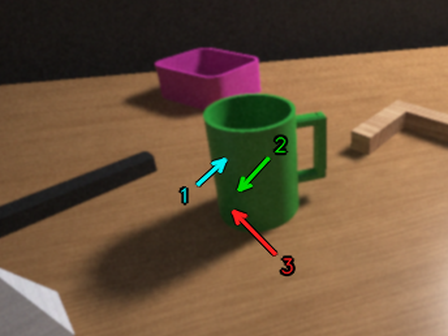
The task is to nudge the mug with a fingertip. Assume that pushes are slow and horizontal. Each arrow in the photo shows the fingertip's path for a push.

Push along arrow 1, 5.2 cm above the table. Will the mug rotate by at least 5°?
Yes
